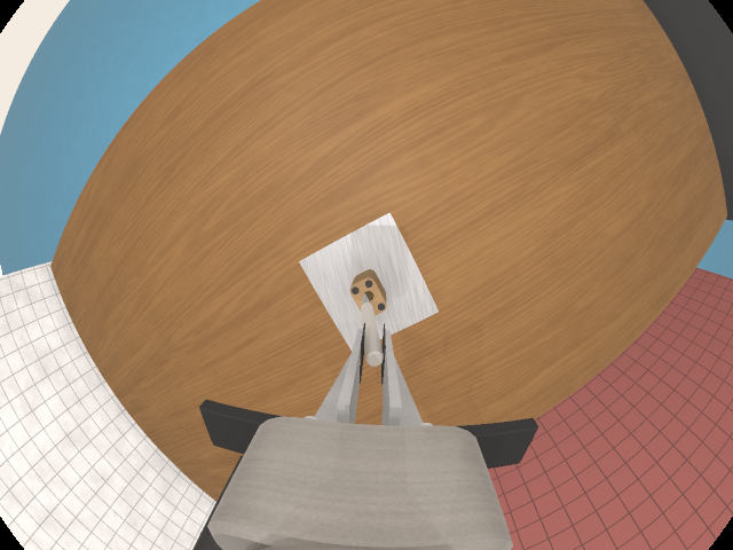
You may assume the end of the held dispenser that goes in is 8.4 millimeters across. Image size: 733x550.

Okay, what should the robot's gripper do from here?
Swing the held dispenser's back end 6 deg left, pivoting on its leading end. Move the held dispenser 4.0 mm right and 1.5 mm away from the camera. Then guide it straight in.
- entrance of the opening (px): [368, 296]
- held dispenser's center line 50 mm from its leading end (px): [367, 314]
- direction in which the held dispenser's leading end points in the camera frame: [-0.05, -0.23, 0.97]
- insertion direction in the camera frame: [0.05, -0.22, 0.97]
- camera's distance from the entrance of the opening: 24.7 cm
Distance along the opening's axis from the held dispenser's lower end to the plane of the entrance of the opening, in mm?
Hard to tell at this size: roughly 0 to 23 mm. A closer look would help.
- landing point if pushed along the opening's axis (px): [364, 293]
